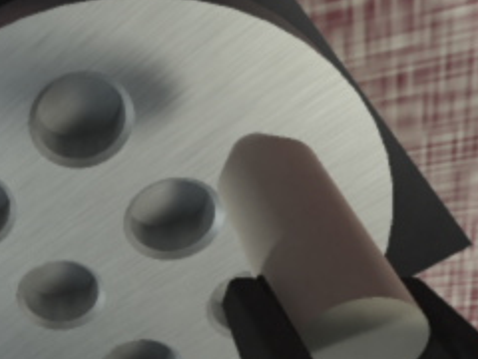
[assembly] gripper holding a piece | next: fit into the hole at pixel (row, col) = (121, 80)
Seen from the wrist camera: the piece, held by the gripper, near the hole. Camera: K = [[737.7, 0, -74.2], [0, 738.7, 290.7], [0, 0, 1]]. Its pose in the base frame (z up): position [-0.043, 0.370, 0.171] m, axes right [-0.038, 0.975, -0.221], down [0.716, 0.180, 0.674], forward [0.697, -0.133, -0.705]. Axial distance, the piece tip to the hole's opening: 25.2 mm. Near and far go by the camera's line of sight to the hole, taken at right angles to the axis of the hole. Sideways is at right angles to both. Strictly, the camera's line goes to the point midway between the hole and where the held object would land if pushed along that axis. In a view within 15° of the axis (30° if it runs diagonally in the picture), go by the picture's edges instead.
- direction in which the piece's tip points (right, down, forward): [0.07, -0.63, 0.77]
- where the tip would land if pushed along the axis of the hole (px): (229, 109)
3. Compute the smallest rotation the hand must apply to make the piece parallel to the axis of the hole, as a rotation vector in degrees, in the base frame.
[2, -2, 1]
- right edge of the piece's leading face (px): (274, 144)
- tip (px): (252, 152)
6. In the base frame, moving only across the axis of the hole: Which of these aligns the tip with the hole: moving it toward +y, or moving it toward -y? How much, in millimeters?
-y, 37.6 mm
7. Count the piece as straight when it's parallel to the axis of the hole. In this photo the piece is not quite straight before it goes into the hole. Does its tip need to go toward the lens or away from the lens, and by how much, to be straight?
Away from the lens, 3°
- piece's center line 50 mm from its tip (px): (323, 284)
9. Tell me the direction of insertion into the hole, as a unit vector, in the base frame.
[0.12, -0.10, -0.99]
